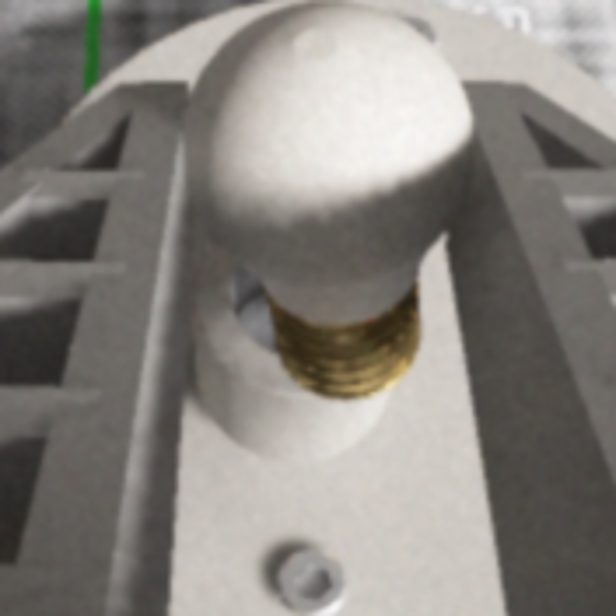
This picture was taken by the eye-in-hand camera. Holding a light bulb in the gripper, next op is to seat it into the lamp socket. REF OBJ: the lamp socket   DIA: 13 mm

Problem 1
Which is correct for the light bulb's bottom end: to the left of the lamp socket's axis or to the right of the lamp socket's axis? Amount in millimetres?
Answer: 4 mm right

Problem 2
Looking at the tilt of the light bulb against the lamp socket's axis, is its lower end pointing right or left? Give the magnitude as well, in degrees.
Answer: 8.9 degrees right

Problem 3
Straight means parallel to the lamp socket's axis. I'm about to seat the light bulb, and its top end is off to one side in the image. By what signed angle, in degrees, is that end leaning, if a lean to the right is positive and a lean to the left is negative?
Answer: -8.9°

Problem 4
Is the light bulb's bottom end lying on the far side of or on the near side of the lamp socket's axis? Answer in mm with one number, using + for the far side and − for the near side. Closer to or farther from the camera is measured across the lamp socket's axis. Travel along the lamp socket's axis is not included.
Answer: -8

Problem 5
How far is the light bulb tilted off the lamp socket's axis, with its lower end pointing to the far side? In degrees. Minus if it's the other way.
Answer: -8.0

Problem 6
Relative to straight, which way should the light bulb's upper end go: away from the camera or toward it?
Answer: Its upper end should go toward the camera.
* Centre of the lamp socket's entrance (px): [303, 293]
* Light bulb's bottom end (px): [349, 341]
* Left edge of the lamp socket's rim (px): [232, 282]
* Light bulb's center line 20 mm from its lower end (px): [331, 189]
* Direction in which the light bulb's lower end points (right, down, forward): [0.11, 0.67, 0.74]
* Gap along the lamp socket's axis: 10 mm
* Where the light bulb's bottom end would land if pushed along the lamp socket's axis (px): [339, 387]
